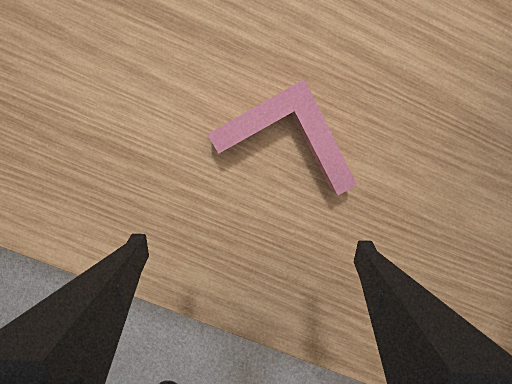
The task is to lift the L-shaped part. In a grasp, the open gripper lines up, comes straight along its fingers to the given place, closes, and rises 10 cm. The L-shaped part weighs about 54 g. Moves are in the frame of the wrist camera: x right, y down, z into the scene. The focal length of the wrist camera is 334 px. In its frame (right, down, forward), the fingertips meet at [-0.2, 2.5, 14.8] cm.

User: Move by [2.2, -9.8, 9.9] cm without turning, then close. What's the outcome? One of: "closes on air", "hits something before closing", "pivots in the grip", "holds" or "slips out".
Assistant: slips out

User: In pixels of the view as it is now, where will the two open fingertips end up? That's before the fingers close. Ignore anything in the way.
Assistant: [220, 90] and [345, 94]

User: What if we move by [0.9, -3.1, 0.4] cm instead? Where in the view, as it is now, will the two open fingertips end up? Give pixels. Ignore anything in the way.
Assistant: [170, 176] and [371, 182]

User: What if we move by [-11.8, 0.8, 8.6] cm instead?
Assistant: [19, 237] and [150, 241]

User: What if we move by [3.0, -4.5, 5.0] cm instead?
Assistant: [226, 156] and [381, 161]

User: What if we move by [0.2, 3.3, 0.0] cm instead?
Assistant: [152, 320] and [360, 326]
